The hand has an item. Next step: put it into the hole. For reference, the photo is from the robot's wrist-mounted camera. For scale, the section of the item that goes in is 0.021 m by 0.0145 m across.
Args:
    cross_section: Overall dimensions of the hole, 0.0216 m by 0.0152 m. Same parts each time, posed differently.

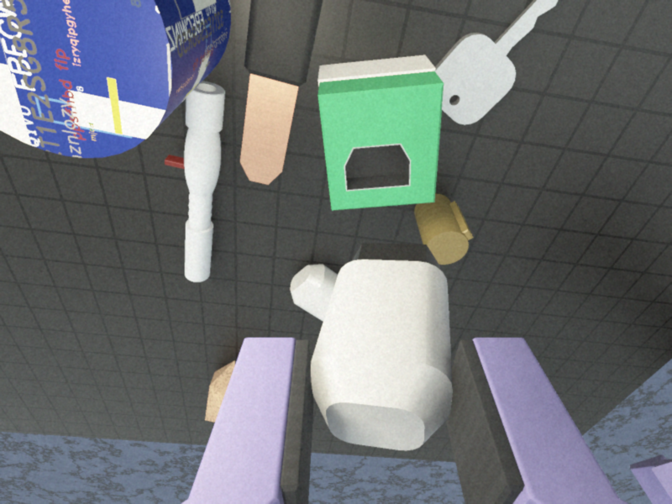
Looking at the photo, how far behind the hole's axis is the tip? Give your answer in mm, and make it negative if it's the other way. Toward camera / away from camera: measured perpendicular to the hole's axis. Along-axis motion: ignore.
2.1

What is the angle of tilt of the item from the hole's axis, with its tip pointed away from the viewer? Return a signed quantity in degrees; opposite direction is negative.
5
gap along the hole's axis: 48.4 mm

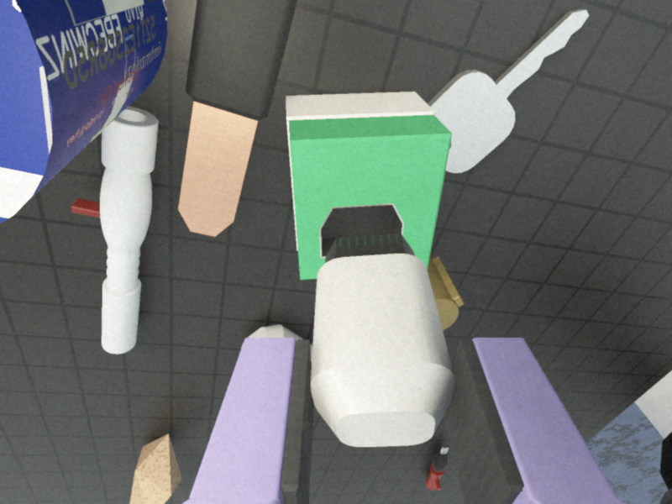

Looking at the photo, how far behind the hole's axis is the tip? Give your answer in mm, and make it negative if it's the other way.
0.0

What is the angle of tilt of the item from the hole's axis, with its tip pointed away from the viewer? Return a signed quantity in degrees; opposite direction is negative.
-1
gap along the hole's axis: 11.7 mm

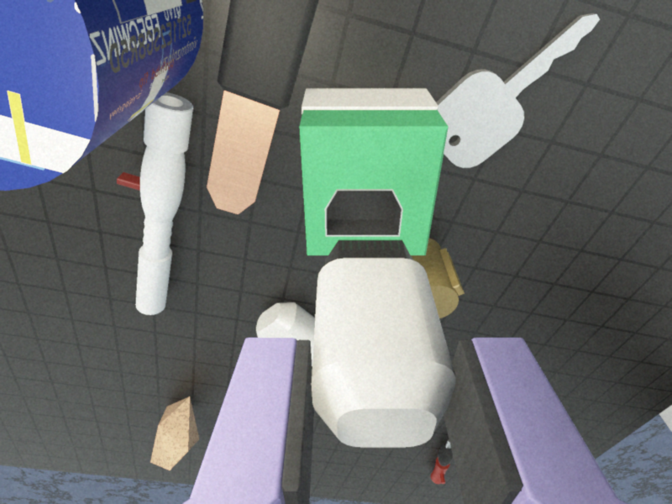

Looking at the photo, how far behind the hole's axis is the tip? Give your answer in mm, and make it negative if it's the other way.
0.0

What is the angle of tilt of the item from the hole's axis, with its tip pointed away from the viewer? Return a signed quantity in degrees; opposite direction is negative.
0
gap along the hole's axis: 22.7 mm

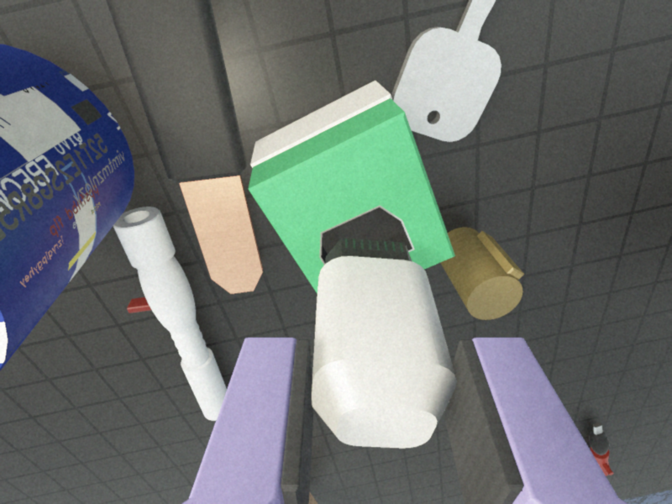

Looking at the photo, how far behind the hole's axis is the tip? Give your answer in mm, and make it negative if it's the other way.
2.8

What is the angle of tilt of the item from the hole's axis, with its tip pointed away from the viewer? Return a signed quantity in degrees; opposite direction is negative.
-2
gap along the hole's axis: 4.9 mm

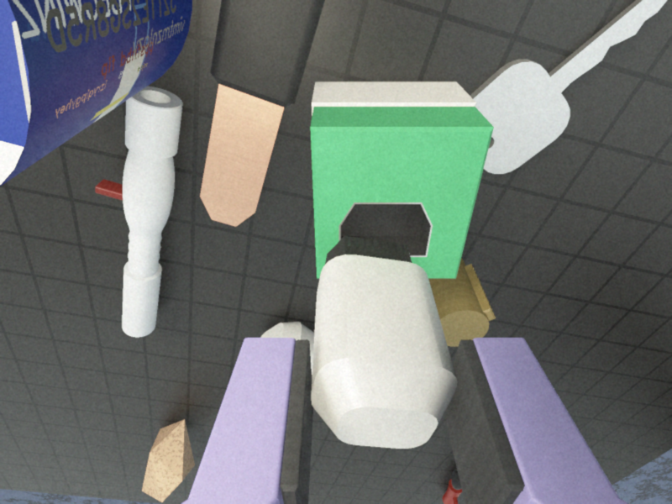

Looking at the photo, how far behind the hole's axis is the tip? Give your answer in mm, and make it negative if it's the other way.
5.4

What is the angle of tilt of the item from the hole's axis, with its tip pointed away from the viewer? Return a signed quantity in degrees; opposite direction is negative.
0
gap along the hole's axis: 4.8 mm

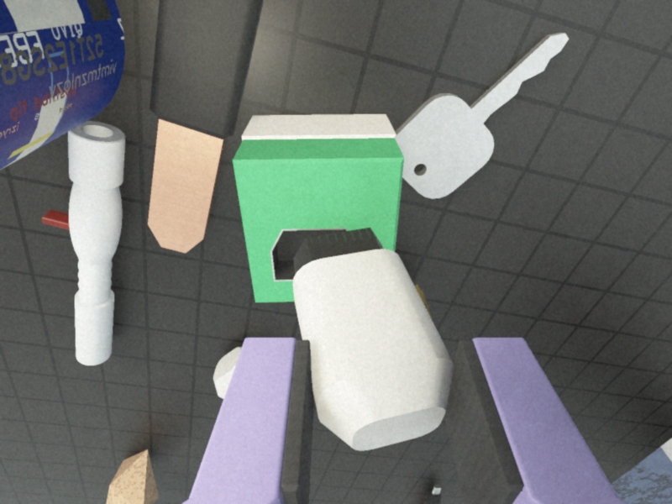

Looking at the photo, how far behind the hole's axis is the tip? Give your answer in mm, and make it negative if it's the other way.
-4.2

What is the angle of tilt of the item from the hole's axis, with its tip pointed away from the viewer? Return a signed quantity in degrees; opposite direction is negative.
-10
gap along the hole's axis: 5.9 mm

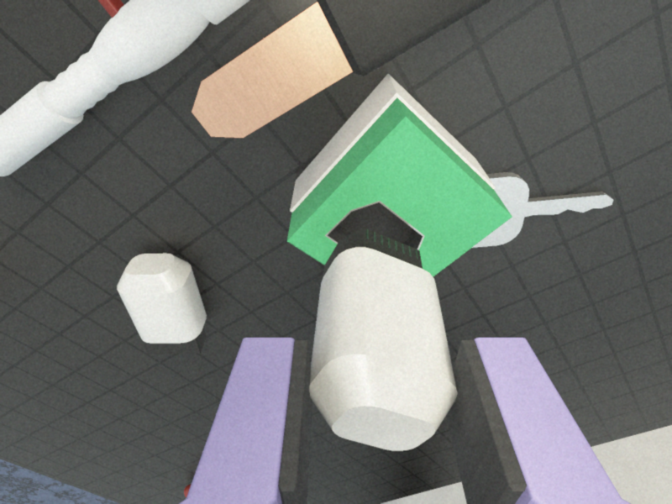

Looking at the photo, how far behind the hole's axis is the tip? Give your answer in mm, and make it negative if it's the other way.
1.4

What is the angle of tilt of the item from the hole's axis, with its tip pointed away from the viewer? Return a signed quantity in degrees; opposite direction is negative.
-2
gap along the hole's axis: 6.1 mm

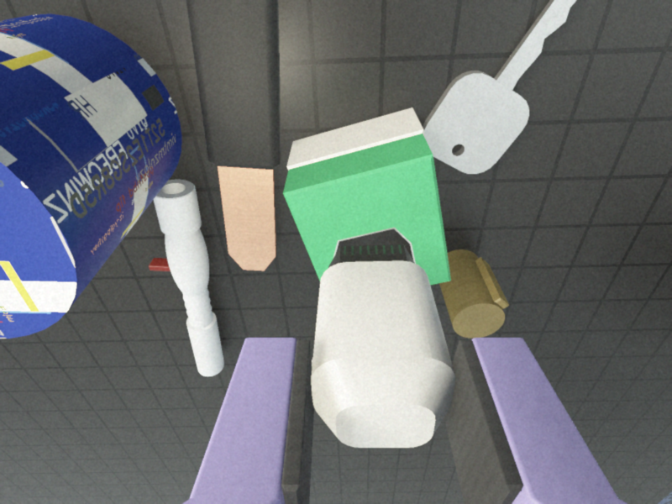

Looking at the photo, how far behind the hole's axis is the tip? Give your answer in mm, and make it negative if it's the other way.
-5.9

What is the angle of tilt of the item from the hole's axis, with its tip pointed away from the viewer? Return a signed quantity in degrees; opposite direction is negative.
3
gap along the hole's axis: 12.5 mm
